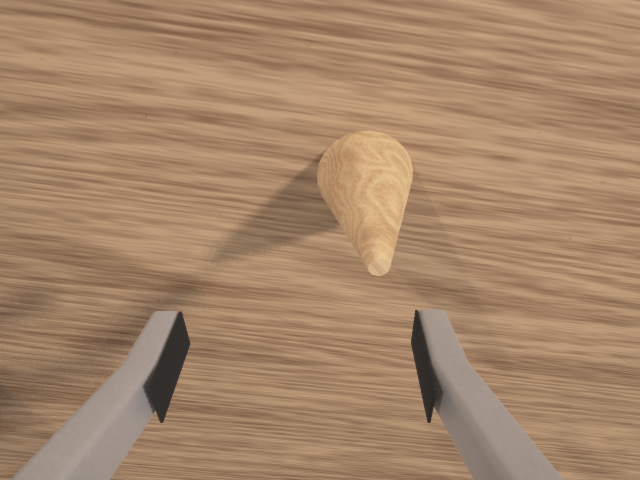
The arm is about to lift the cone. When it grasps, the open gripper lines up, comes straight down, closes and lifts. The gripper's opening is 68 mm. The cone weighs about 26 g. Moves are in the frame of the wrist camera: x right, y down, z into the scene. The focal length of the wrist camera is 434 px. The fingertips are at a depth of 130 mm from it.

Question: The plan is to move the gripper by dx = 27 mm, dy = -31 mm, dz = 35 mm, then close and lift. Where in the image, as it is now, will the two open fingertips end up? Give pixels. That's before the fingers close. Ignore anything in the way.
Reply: [285, 227] and [464, 225]

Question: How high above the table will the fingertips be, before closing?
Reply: 47 mm

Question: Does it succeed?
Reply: Yes

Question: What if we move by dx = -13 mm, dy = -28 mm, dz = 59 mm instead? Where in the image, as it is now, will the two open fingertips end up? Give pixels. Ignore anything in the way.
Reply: [198, 236] and [354, 234]

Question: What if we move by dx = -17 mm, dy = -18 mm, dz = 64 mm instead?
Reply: [193, 259] and [344, 258]
